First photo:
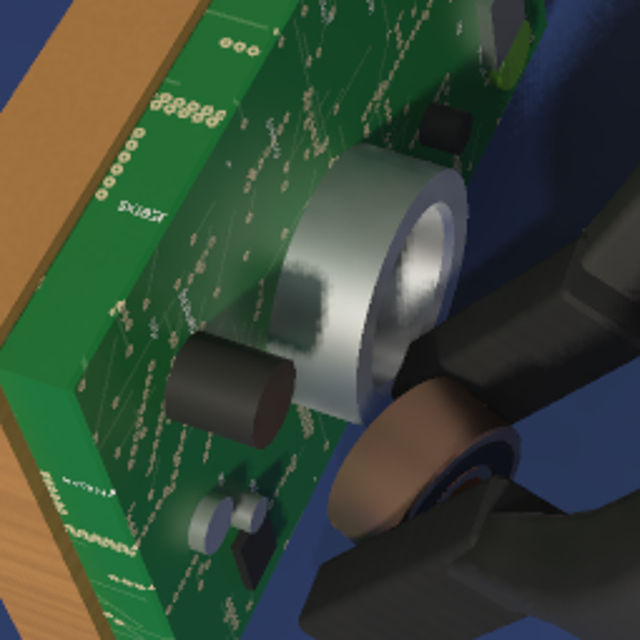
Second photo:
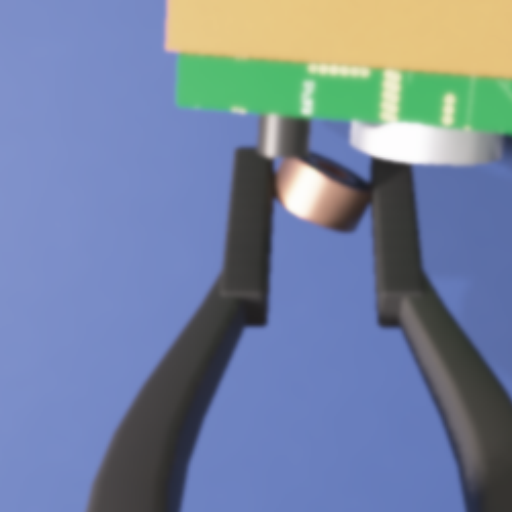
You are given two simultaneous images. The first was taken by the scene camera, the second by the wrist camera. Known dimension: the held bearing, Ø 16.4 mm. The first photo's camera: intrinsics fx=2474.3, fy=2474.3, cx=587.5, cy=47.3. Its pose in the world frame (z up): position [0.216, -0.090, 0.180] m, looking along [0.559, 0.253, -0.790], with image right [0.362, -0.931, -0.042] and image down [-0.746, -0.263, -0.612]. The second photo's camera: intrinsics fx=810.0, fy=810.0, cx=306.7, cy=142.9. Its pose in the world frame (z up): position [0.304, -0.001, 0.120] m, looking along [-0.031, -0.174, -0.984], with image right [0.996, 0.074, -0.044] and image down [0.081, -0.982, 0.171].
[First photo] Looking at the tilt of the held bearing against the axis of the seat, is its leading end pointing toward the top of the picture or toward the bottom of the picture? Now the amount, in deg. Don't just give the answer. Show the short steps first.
Leading end at (396, 453)
10 mm back along its center line: (477, 523)
If it were straight, that would be at (501, 489)
The difference has a component of 39.5 px toward the bottom of the picture
At about 11.79 px/mm, that's 39.5 / 11.79 = 3.4 mm
Its tail end leans asin(3.4 / 10) = 20° that way, so its leading end points toward the top of the picture
Answer: Up, 20°
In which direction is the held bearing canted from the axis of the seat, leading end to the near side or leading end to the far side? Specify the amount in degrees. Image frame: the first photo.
Far side, 10°
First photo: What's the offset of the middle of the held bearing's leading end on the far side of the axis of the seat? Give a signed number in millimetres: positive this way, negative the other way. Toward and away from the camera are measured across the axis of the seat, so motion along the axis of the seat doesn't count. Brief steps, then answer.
The first photo: leading end at (396, 453), seat at (414, 298)
The second photo: leading end at (332, 169), seat at (425, 148)
Let g be the gap along the axis, d the offset away from the first photo's camera, and s the offset downward in the first photo
s ≈ 13.5 mm
In the first photo it looks 2.7 mm out along the axis: 0.96 g + 0.29 d - 0.01 s = 2.7
In the second photo it looks 5.1 mm out along the axis: 0.99 g - 0.16 d - 0.06 s = 5.1
Solving: g = 4.9 mm, d = -6.5 mm
Answer: -6.5
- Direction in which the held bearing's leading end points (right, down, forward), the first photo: [-0.73, -0.53, 0.43]
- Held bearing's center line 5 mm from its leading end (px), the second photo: (319, 195)
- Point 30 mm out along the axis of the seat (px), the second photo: (407, 320)
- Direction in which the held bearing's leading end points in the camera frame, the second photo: [0.44, -0.88, -0.18]
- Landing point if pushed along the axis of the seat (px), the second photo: (334, 141)
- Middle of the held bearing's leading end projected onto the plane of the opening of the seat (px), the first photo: (345, 437)
